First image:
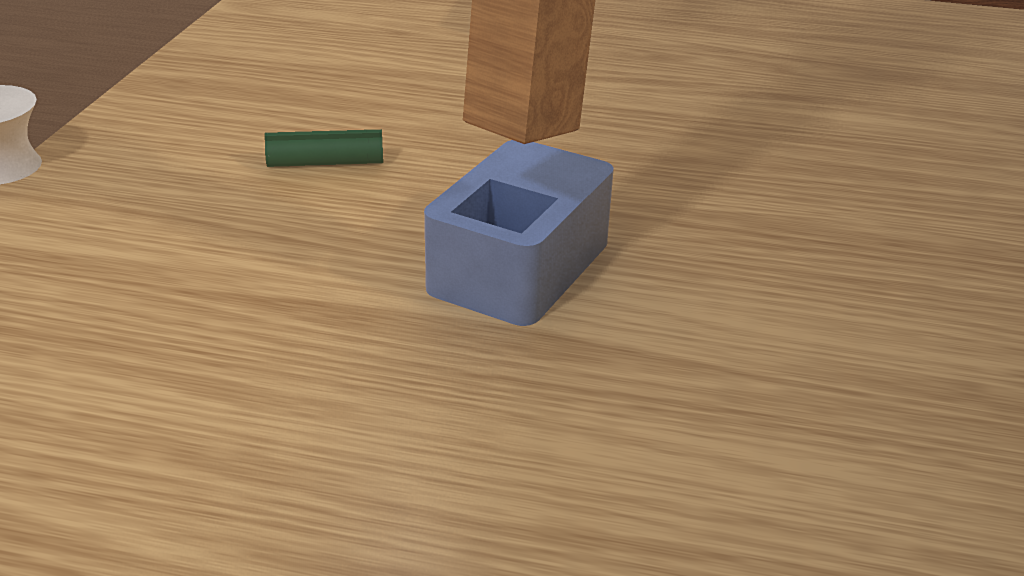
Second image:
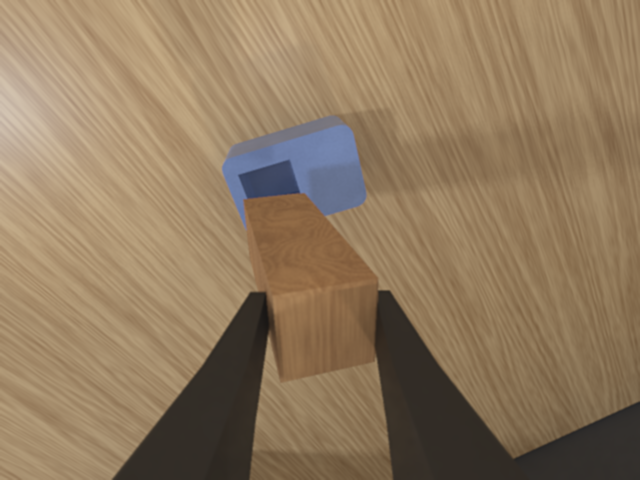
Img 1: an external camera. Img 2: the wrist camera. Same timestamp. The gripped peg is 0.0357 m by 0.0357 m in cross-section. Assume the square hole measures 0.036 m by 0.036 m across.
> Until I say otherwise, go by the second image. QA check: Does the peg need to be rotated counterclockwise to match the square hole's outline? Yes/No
Yes

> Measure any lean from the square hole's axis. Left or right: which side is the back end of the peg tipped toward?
Right

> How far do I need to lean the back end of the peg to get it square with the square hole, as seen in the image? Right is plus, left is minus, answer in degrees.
-9°

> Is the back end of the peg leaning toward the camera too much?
Yes

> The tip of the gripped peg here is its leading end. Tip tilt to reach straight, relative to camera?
4° toward the camera.

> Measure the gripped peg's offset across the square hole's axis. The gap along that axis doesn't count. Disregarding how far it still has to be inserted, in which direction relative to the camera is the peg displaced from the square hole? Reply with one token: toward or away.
away

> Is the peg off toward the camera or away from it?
away

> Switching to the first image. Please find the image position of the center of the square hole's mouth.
(505, 205)

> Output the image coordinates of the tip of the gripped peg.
(521, 127)

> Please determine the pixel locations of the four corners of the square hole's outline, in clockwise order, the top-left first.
(450, 212), (489, 178), (558, 198), (521, 233)

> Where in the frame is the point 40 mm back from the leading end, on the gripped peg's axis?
(530, 34)

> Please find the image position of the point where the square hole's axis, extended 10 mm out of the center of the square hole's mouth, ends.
(505, 185)

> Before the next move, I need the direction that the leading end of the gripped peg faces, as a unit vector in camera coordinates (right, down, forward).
[-0.09, 0.90, 0.42]

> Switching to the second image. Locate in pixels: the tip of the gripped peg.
(276, 224)

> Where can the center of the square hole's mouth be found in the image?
(272, 191)

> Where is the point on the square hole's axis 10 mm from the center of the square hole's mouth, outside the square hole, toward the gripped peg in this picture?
(272, 196)

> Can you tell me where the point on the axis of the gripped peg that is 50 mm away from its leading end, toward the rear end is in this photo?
(293, 260)

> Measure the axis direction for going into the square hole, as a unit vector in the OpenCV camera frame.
[-0.11, -0.44, 0.89]

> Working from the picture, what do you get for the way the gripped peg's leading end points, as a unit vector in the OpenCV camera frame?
[-0.27, -0.38, 0.88]

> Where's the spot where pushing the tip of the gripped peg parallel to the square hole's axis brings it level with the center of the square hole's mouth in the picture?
(275, 200)

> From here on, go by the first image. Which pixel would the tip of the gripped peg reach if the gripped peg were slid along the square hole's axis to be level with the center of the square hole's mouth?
(518, 208)

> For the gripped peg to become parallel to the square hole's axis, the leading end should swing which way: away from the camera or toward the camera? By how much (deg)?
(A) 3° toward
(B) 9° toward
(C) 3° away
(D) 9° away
D

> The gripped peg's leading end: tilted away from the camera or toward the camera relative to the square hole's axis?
Toward
